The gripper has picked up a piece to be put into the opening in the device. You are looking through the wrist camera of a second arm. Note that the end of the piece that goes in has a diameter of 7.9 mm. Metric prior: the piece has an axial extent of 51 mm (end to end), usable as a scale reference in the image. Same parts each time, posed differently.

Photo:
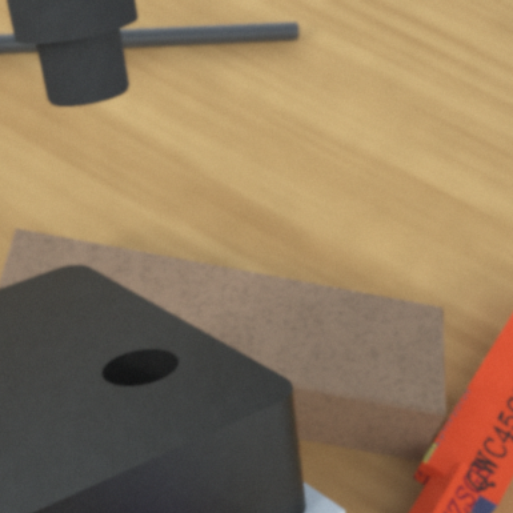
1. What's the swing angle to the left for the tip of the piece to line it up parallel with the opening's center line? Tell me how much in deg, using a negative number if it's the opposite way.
0.0
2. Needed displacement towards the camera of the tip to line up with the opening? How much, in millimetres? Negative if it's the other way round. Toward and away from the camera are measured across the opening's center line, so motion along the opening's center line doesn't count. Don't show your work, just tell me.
0.0
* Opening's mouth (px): (140, 367)

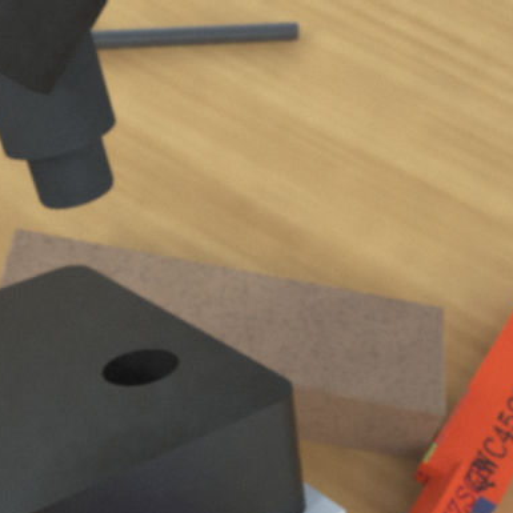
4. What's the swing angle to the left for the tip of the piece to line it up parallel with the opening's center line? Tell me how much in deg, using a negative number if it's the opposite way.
5.6
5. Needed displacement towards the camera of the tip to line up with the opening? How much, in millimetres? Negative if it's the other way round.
2.9
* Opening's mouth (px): (140, 367)

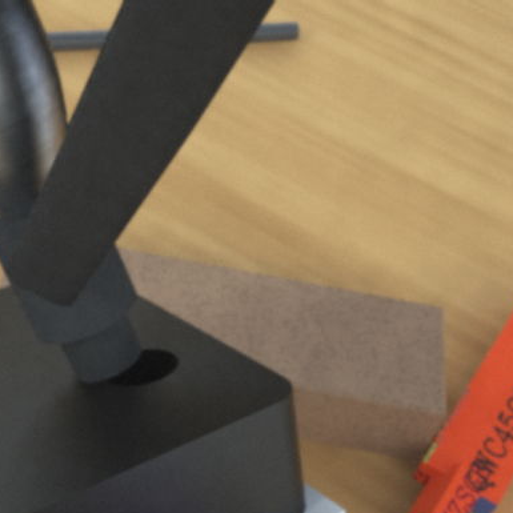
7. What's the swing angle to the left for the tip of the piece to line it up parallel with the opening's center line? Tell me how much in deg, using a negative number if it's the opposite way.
12.3
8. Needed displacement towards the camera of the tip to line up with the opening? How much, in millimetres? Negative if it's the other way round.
0.7
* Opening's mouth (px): (140, 367)

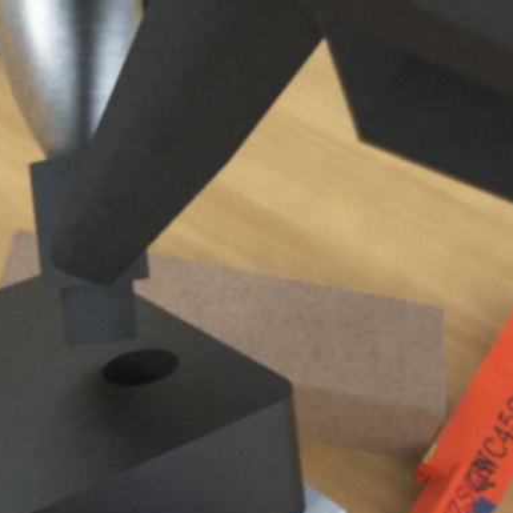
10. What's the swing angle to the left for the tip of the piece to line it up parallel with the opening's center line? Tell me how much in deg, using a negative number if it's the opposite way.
-5.2
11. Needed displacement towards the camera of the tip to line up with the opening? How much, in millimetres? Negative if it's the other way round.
1.4
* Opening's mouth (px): (140, 367)
